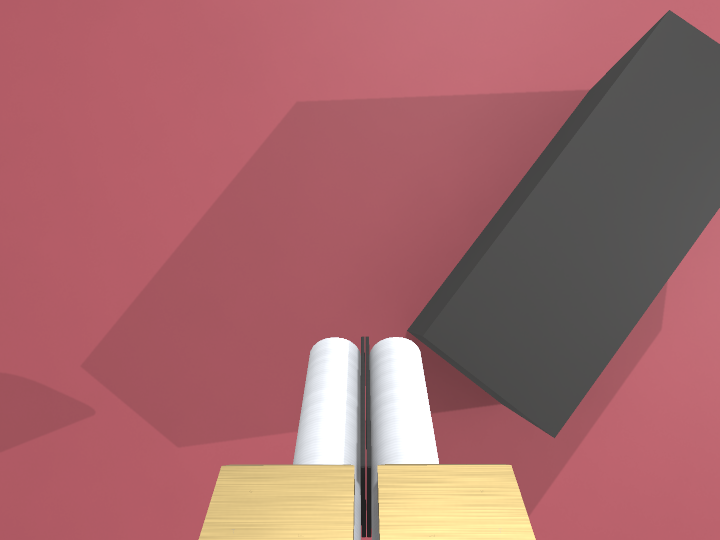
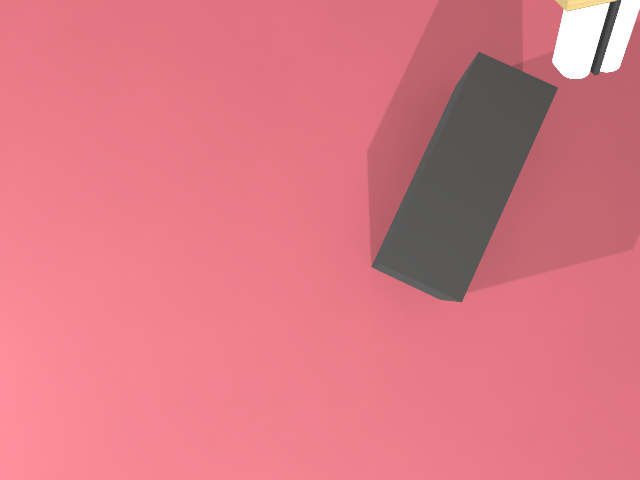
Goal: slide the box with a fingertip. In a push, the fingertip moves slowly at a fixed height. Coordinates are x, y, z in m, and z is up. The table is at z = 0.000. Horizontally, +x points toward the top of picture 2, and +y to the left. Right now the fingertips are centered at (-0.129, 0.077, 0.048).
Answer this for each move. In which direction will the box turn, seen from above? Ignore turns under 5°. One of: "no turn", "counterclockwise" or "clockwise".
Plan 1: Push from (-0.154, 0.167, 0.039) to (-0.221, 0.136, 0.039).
counterclockwise
